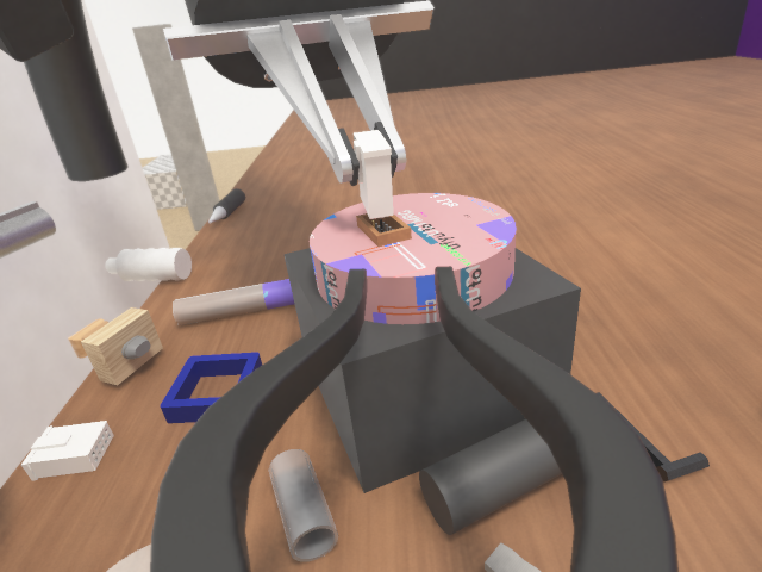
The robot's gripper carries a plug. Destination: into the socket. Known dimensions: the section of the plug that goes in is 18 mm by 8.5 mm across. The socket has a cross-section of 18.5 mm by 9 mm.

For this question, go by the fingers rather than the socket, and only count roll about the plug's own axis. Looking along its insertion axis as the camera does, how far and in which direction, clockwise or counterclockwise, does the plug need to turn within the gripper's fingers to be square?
It needs to turn 10° counterclockwise in the fingers.

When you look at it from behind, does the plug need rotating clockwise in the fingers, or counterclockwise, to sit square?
counterclockwise

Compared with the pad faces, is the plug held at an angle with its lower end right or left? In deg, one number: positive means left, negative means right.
-1

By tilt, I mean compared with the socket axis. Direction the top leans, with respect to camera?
Toward the camera.

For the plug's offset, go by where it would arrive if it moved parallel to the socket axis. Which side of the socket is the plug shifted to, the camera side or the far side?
The far side, 3.7 mm.

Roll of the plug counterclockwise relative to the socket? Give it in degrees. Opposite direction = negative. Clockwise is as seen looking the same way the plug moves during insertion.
-10

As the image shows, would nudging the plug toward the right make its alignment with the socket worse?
No
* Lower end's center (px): [376, 206]
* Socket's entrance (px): [382, 221]
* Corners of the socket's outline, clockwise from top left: [362, 216], [384, 211], [404, 227], [380, 233]
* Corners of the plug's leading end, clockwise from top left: [360, 198], [382, 194], [393, 215], [369, 219]
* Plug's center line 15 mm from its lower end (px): [373, 167]
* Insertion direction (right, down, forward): [0.10, 0.86, 0.49]
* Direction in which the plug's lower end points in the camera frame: [0.07, 0.81, 0.58]

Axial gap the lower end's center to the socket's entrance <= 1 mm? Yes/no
No
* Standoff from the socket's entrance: 4.4 mm
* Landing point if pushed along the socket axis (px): [377, 218]
